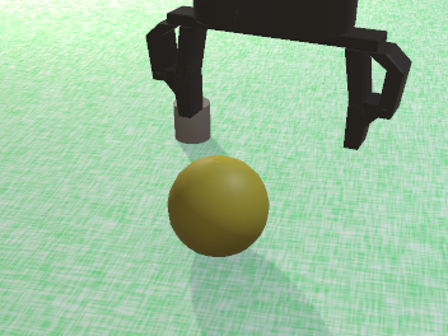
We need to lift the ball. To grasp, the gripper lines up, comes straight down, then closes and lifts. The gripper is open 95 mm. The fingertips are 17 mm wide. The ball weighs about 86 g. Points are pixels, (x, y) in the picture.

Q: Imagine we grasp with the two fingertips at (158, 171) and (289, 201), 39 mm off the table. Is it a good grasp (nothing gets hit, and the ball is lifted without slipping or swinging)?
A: Yes
